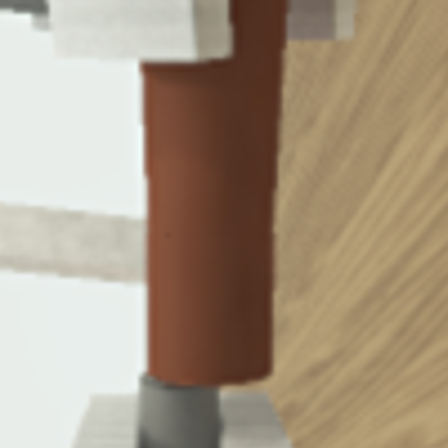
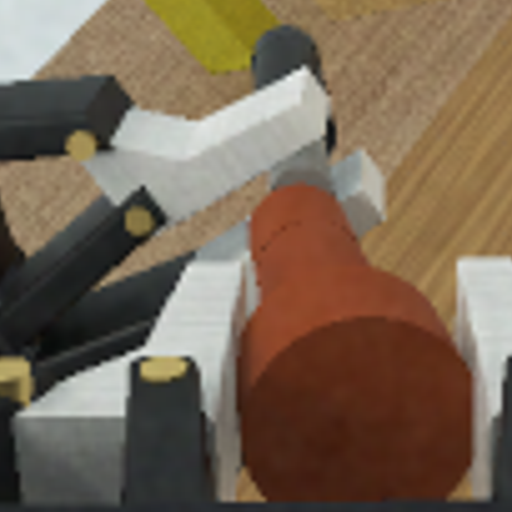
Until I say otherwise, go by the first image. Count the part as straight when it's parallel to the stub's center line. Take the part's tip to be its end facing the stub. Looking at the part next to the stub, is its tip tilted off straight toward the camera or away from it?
Its tip is tilted off toward the camera.

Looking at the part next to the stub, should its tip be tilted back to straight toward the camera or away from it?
Its tip should be tilted back away from the camera.

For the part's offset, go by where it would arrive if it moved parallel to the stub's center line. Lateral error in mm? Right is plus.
3.7 mm

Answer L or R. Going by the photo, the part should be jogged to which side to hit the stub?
L

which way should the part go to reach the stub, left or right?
left

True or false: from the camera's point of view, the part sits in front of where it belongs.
True

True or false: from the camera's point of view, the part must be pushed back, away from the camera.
True
